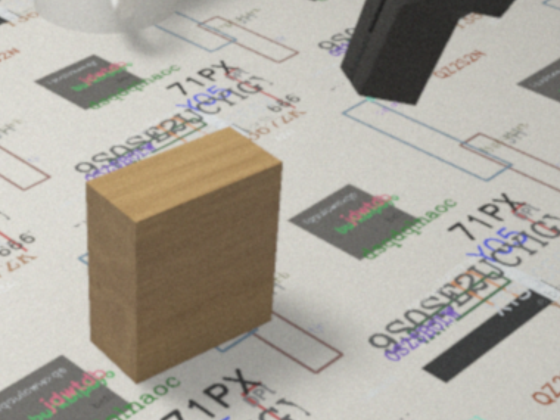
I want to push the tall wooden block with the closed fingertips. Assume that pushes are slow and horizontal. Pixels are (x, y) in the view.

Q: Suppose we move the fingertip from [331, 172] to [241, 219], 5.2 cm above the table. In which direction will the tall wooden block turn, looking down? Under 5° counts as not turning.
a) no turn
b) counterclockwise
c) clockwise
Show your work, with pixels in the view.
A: In the view, it goes mostly left.
The center of mass is at [183, 254]. Projected to the push's height, it's at [183, 224].
The push's line passes below the center of mass.
Pushing left, below the center of mass, turns it clockwise.
Answer: c
